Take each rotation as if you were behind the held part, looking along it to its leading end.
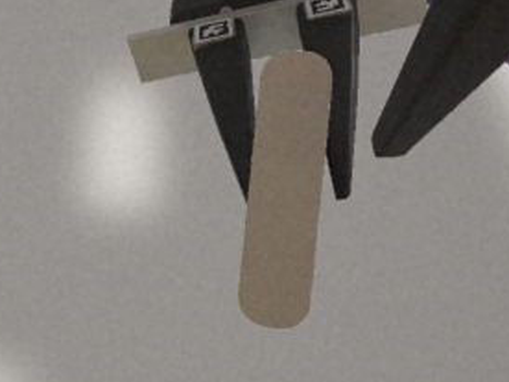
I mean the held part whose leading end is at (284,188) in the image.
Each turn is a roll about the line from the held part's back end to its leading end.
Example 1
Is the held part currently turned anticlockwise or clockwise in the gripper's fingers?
anticlockwise
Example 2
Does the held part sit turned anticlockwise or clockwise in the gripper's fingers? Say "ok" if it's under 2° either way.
anticlockwise
